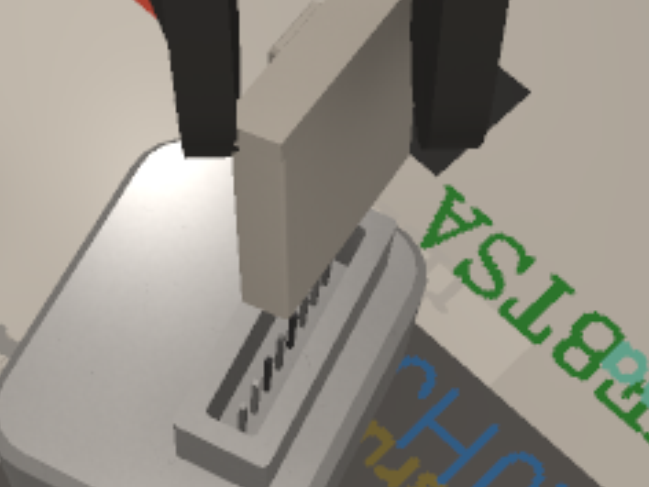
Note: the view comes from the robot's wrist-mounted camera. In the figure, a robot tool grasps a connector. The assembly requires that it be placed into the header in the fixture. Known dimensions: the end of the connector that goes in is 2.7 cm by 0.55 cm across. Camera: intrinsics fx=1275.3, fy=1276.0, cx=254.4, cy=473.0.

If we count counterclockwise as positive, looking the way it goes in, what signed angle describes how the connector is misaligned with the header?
-3.5°
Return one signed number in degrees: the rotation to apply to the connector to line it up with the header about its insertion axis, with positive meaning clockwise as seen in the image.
-3.5
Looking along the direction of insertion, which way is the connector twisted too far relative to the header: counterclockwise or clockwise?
clockwise
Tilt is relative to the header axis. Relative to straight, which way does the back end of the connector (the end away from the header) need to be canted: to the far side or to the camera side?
Camera side
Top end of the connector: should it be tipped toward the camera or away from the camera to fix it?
toward
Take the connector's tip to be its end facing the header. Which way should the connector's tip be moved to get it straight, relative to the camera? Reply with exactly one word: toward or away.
away
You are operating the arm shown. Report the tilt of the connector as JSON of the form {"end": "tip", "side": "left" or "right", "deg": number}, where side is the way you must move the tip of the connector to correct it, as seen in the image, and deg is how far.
{"end": "tip", "side": "left", "deg": 5.6}
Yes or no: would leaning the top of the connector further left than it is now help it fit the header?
no
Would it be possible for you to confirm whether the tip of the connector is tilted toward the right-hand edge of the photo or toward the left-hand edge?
It is tilted toward the right-hand edge.
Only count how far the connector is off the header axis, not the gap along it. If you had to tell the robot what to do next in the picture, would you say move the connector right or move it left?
I'd say move it left.
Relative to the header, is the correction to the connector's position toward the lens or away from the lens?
Toward the lens
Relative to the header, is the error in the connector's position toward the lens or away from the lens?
Away from the lens
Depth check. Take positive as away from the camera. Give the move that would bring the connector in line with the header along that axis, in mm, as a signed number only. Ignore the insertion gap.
-8.6
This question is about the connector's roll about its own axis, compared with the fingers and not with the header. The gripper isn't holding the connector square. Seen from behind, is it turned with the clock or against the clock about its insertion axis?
It's turned with the clock.
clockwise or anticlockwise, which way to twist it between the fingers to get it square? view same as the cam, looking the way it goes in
anticlockwise
